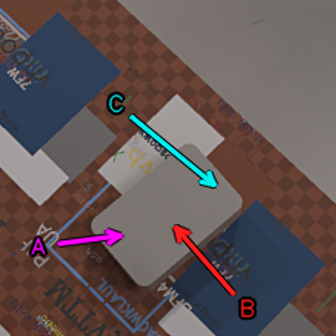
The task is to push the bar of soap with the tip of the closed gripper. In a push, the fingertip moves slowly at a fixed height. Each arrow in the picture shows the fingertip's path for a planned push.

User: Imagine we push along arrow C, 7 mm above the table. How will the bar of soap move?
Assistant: It slides, and turns clockwise by about 35° (seen from above).
